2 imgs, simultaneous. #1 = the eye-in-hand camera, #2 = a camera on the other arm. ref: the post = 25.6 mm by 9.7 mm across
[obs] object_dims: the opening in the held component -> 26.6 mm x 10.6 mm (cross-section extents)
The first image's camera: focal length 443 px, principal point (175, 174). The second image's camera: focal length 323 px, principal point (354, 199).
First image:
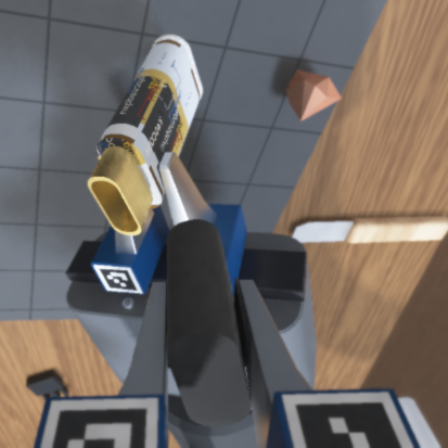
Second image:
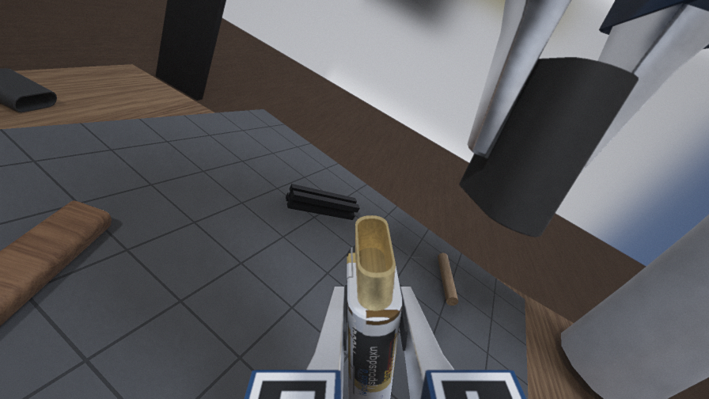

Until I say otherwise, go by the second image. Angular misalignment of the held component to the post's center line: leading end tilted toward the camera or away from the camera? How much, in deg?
Toward, 16 degrees

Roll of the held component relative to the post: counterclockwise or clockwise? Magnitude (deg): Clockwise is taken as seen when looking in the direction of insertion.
Clockwise, 3 degrees

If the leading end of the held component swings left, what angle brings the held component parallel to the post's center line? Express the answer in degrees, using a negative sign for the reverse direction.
-15

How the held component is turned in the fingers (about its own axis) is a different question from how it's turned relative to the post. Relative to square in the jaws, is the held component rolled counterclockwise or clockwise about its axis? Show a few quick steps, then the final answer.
Across its leading end, its midline runs from (470, 198) to (517, 214)
Square in the fingers, that would run from (469, 197) to (520, 216)
So it's rolled about 12° counterclockwise
So: Counterclockwise
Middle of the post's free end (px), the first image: (115, 207)
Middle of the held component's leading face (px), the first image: (200, 264)
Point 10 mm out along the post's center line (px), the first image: (102, 235)
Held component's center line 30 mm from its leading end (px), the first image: (210, 371)
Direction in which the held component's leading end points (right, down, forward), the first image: [-0.01, -0.51, 0.86]
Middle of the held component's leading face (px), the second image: (494, 206)
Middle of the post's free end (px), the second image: (373, 242)
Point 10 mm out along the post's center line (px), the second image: (375, 213)
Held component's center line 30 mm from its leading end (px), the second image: (562, 81)
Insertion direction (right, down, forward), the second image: [0.00, 0.84, 0.55]
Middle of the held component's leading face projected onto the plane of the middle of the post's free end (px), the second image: (481, 252)
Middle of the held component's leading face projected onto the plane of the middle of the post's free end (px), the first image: (212, 218)

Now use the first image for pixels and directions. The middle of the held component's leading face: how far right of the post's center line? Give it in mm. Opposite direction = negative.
26.7

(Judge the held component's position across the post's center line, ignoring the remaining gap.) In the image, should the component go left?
Yes
